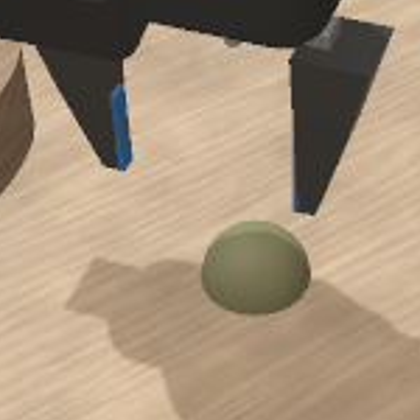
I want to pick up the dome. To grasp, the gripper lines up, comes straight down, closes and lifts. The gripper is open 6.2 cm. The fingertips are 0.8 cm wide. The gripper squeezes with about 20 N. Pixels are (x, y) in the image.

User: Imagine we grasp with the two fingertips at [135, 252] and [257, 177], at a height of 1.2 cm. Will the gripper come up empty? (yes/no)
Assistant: yes
